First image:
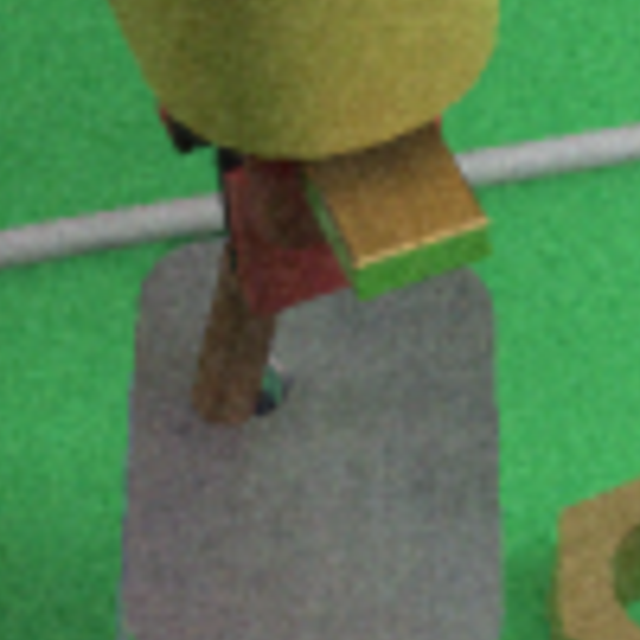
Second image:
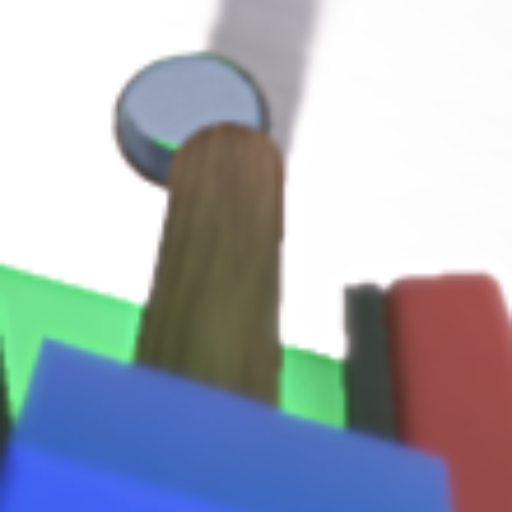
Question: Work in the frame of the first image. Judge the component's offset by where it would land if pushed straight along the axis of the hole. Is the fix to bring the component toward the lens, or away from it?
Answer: Away from the lens, 3.6 mm.

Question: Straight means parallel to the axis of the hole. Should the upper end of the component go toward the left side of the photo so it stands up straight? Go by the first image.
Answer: Yes

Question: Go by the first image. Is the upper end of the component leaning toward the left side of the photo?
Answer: No

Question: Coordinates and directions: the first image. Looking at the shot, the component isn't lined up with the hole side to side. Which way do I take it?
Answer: Right

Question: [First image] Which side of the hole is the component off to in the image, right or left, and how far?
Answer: Left, 2.6 mm

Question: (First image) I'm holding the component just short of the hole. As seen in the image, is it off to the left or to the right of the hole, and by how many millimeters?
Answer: To the left, 2.6 mm

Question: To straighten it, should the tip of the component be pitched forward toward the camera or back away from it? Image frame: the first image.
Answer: The tip should be pitched back away from the camera.
